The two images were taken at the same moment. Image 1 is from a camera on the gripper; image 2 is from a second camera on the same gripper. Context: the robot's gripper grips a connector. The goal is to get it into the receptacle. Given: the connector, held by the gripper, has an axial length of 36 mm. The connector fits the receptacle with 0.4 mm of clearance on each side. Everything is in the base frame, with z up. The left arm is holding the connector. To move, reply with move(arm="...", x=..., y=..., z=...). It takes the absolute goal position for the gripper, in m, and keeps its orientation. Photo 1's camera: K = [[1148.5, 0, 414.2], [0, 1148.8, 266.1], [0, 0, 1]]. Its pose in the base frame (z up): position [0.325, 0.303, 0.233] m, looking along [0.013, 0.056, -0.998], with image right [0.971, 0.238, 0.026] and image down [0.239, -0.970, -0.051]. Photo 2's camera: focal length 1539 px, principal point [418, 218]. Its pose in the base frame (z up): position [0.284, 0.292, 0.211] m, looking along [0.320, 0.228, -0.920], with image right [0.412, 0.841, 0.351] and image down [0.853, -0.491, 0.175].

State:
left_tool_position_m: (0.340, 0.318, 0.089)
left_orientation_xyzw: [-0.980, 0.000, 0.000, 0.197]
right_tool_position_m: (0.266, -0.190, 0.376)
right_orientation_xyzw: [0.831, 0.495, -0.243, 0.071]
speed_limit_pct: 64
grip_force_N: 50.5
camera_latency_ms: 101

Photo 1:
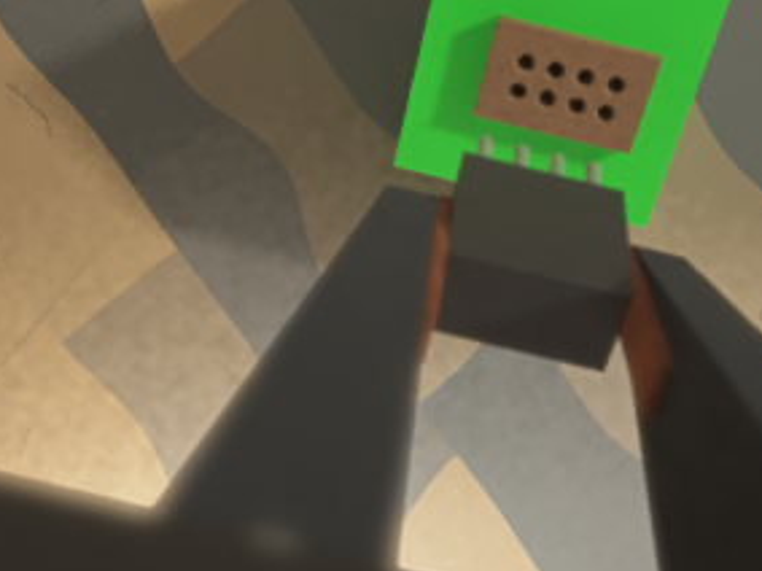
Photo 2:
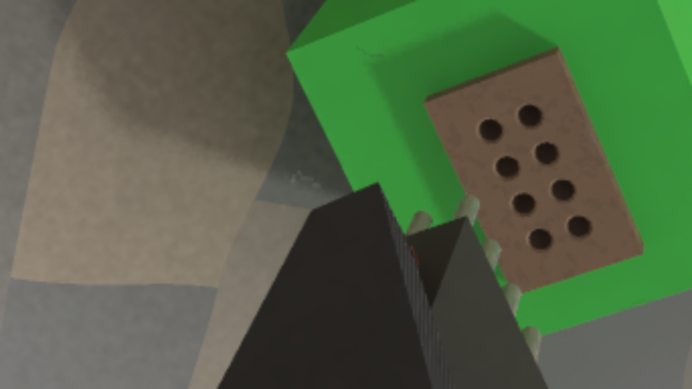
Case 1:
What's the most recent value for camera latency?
101 ms
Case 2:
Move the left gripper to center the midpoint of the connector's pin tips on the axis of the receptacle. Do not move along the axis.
move(arm="left", x=0.345, y=0.318, z=0.089)
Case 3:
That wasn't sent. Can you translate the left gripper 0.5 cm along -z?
move(arm="left", x=0.340, y=0.318, z=0.084)
